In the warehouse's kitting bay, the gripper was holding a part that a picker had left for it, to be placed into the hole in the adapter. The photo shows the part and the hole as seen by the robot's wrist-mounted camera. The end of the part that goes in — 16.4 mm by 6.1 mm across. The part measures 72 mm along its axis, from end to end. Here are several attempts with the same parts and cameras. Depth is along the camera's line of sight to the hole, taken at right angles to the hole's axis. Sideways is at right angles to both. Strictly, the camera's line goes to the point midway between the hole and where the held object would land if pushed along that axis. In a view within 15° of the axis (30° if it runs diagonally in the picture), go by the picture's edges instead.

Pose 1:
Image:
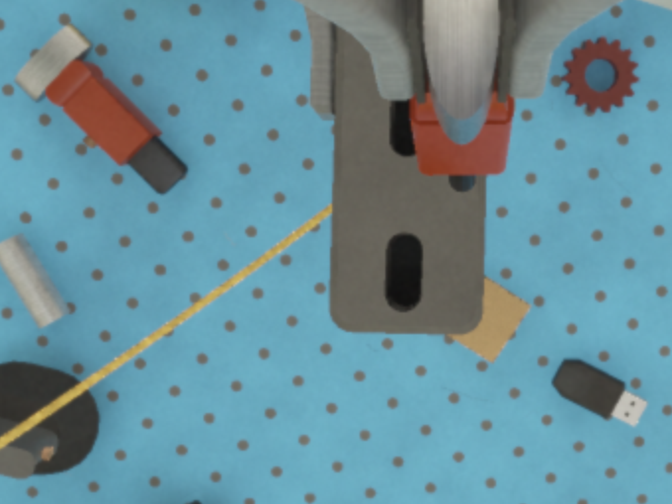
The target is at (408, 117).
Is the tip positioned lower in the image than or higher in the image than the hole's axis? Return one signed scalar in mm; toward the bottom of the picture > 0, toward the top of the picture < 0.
11.9

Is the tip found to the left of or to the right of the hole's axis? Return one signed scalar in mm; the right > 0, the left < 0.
12.8

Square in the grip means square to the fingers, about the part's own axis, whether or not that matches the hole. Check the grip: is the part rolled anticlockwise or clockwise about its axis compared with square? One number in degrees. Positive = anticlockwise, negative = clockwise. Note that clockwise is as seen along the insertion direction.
0.0

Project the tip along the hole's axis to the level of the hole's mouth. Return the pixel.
(460, 166)

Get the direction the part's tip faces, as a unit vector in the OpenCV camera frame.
[0.00, 0.24, 0.97]

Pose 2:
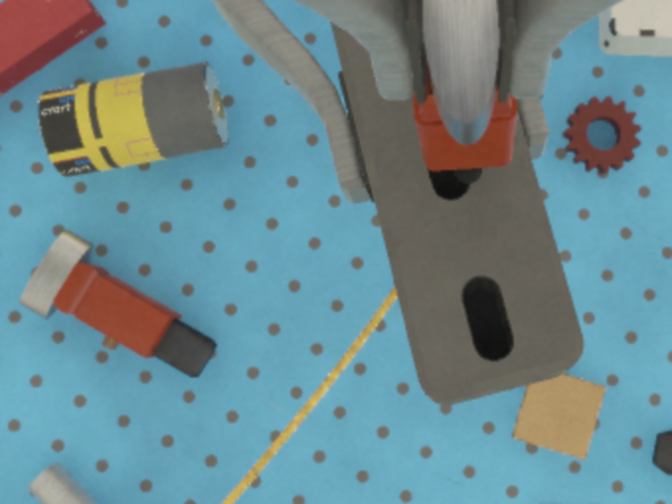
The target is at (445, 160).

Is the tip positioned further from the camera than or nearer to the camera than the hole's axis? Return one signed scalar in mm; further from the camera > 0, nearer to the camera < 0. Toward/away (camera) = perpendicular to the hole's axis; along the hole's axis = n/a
1.3

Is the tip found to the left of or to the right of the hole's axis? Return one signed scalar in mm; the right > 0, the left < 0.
5.1

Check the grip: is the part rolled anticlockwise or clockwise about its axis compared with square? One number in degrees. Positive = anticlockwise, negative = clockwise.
3.1

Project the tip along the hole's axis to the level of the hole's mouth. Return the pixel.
(467, 154)

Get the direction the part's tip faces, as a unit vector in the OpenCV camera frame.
[0.02, 0.20, 0.98]

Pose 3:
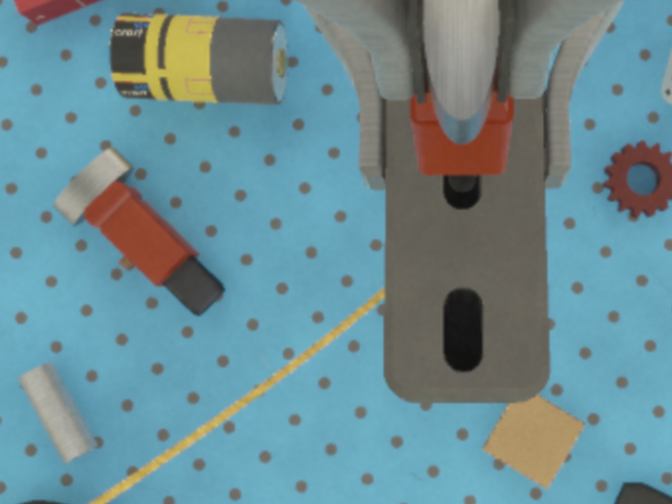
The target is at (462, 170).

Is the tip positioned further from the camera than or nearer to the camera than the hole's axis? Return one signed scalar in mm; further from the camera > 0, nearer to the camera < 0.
0.0

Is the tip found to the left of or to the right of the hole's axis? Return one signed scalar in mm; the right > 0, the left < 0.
0.0

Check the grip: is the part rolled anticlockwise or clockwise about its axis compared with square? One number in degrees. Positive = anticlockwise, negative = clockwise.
0.0

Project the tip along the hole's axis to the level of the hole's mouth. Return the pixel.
(462, 170)

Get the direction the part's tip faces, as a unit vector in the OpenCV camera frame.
[0.00, 0.24, 0.97]

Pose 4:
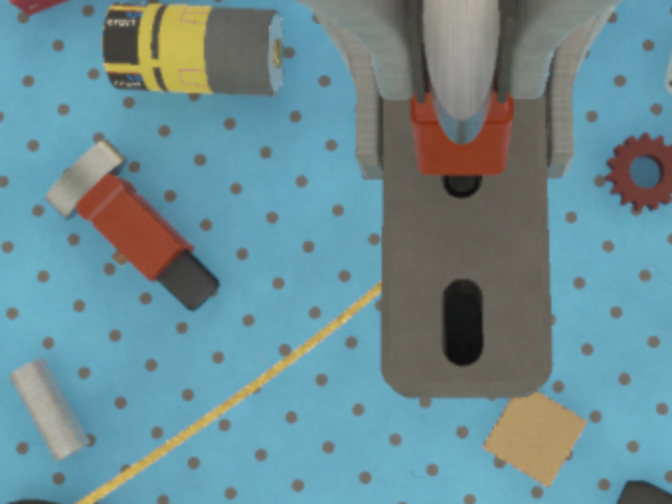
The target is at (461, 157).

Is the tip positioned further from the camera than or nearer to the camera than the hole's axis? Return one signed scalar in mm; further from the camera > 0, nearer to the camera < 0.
-0.6

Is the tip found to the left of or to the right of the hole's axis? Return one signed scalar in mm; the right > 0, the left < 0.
0.0

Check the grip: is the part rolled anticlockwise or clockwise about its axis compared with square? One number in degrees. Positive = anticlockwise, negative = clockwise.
0.0

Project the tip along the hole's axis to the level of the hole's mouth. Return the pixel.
(461, 160)

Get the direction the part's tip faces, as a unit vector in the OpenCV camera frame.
[0.00, 0.24, 0.97]

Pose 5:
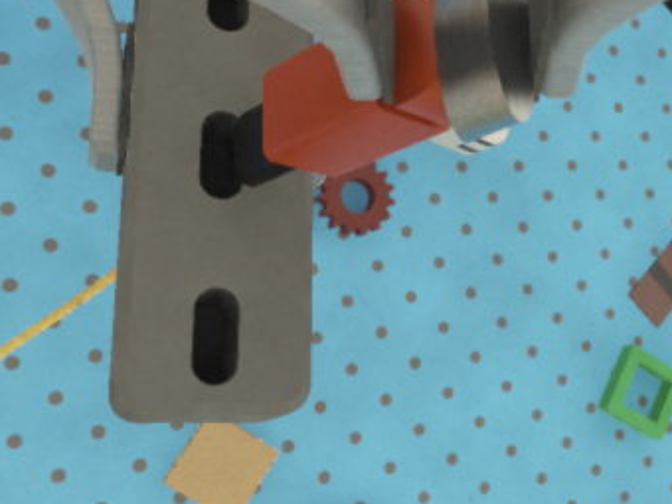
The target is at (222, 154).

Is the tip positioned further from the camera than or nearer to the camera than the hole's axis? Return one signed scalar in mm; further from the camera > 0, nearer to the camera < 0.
1.7

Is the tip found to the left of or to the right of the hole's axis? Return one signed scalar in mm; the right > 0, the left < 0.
3.7

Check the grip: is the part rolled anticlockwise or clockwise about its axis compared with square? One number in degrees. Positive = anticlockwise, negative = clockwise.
4.4

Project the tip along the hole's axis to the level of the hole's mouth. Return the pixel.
(242, 156)

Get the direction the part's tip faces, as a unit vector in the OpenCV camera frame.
[-0.73, 0.23, 0.64]
